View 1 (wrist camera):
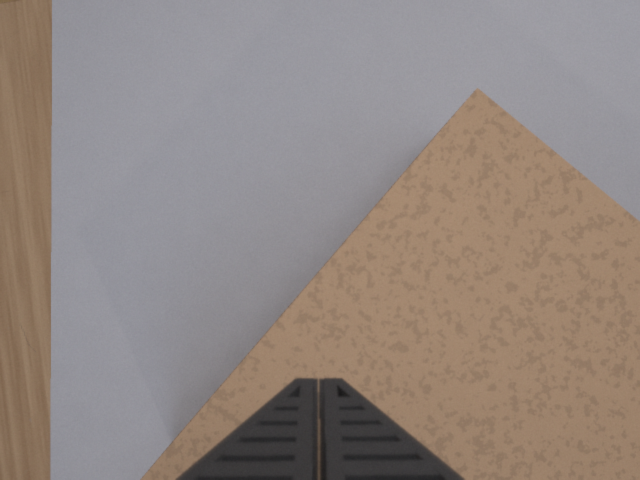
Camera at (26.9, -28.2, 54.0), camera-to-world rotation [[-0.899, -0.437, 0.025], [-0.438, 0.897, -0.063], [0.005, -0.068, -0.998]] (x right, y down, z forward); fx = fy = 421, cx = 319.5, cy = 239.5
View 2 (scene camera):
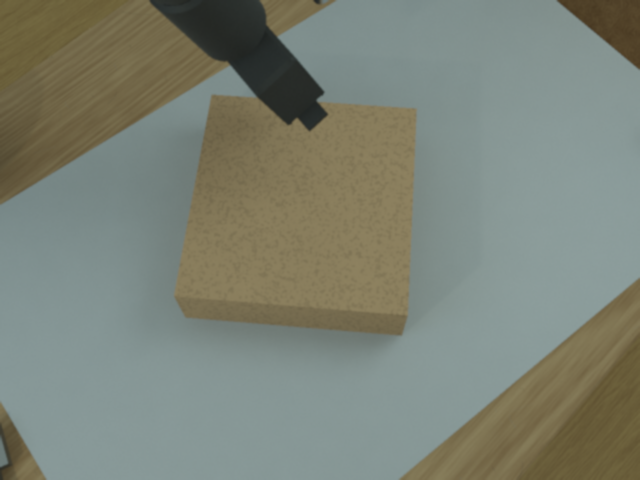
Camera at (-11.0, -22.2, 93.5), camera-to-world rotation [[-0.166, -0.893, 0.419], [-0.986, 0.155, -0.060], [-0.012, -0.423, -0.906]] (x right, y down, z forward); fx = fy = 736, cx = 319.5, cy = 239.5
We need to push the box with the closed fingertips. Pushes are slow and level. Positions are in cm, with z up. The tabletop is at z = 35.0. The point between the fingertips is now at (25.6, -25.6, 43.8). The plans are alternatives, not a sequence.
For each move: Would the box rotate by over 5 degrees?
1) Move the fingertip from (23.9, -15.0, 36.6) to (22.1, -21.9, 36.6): Yes.
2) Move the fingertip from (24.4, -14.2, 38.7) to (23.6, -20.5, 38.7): Yes.
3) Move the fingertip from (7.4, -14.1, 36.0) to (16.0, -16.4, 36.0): Yes.
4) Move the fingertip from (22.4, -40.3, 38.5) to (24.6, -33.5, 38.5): Yes.
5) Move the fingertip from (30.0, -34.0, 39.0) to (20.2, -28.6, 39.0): Yes.
